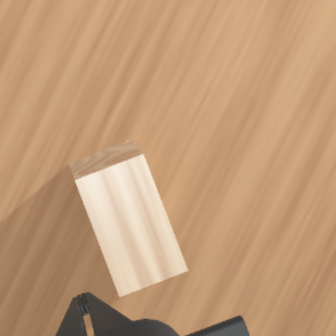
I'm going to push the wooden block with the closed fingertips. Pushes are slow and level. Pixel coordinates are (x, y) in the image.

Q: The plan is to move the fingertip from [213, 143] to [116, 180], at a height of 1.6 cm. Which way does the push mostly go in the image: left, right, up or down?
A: left

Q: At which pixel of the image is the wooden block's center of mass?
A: [125, 214]

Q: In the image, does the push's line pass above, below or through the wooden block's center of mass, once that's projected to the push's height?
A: Above it

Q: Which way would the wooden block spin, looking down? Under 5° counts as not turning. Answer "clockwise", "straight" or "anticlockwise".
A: anticlockwise
